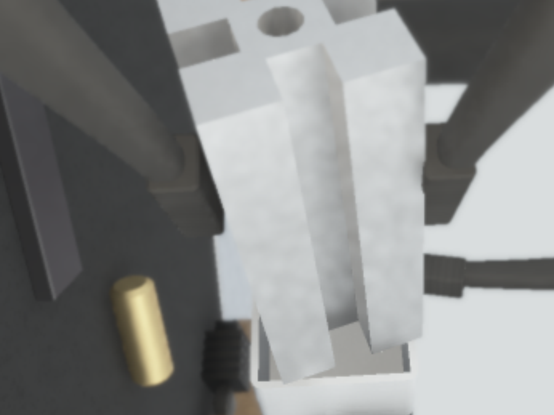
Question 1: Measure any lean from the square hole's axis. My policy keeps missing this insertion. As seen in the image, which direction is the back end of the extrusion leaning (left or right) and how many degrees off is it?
Left, 2 degrees
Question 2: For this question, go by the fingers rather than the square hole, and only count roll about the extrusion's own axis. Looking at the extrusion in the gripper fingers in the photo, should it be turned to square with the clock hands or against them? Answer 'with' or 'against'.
with
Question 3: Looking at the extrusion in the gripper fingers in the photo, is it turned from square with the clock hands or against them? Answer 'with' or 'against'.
against
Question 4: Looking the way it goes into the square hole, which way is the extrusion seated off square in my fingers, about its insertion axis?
Counterclockwise
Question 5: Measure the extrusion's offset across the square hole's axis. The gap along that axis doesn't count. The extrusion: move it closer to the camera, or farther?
Closer
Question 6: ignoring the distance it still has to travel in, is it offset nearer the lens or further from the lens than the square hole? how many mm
further from the lens, 1 mm
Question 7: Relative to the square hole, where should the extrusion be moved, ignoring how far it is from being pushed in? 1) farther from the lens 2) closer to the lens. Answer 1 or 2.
2
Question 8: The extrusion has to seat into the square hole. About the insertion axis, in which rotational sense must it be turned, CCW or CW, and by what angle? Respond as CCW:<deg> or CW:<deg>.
CW:16
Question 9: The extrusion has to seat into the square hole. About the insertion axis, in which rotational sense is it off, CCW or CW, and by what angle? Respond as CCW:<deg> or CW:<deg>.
CCW:16
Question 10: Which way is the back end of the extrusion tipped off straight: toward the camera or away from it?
The back end is tipped away from the camera.
